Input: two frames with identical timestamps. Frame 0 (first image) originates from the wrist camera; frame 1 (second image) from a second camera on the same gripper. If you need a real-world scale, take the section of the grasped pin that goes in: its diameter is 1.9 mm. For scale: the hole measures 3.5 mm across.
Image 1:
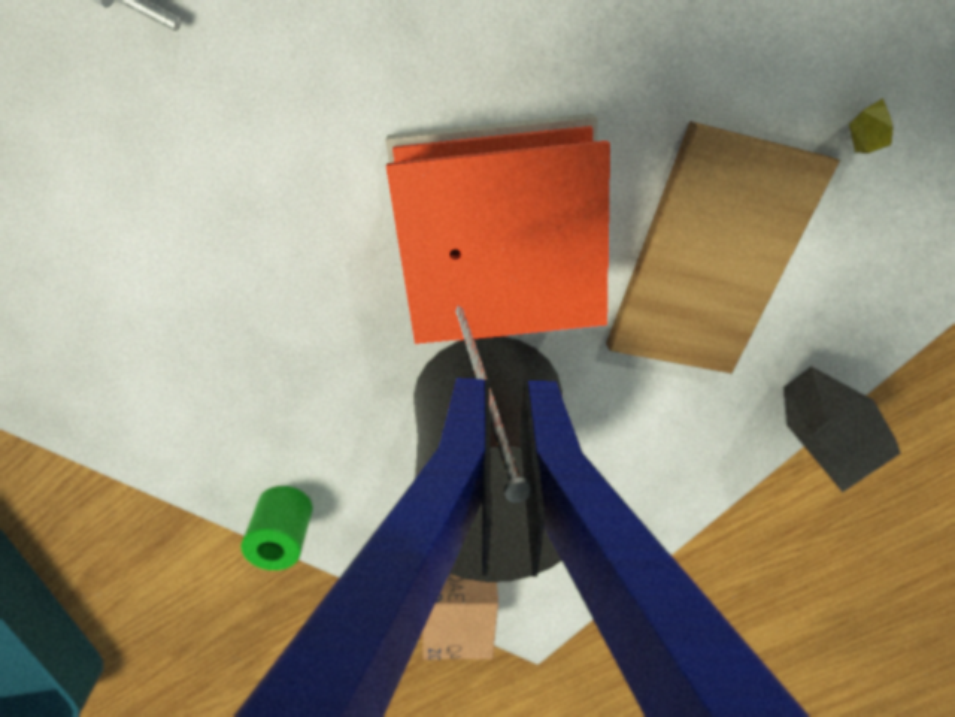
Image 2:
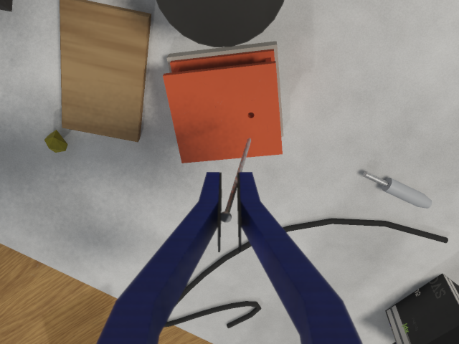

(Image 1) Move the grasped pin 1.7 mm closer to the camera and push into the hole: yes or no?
No. Swing the grasped pin's tail end 7.3° left, pivoting on its tip. Then make that move, and push it straight in.
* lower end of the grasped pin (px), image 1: [458, 305]
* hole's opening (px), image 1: [455, 254]
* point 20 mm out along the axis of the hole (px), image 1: [456, 282]
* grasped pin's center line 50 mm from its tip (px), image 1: [499, 432]
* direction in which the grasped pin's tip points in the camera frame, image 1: [-0.17, -0.51, 0.84]
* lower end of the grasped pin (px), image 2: [250, 137]
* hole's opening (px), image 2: [251, 115]
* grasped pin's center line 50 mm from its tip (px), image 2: [232, 194]
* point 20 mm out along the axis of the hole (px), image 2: [250, 131]
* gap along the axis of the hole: 30.2 mm
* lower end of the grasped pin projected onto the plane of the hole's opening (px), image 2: [250, 112]
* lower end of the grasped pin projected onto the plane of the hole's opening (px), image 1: [456, 260]

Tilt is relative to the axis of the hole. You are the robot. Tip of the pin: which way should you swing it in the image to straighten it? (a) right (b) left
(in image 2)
b

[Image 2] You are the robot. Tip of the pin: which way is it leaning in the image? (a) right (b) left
a
